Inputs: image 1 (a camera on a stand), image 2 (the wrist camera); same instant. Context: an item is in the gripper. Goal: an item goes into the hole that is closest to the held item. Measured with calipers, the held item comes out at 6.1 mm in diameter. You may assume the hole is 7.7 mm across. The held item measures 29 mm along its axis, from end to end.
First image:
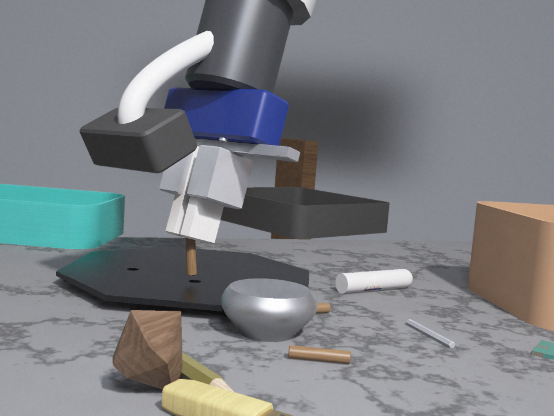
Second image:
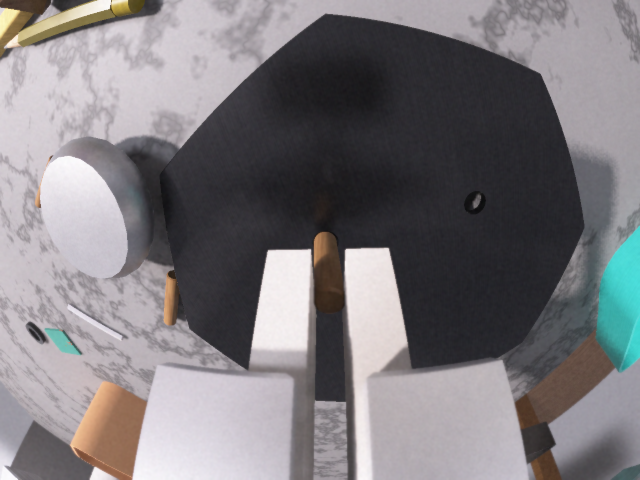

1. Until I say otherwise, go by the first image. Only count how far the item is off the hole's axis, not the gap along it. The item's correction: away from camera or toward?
Away from the camera.

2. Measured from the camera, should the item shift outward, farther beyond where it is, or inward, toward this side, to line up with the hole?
Outward

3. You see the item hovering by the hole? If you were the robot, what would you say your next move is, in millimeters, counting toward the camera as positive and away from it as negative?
-1.9 mm

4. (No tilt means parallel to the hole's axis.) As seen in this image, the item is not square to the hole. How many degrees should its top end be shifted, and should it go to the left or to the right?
6 degrees, to the right

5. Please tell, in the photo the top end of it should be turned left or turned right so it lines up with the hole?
right

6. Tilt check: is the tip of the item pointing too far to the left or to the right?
right

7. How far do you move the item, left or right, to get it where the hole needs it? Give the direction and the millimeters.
2.0 mm right

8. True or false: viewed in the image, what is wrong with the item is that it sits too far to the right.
False

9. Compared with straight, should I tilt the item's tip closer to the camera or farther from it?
Closer to the camera.

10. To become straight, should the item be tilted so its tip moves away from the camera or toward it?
It should be tilted so its tip moves toward the camera.
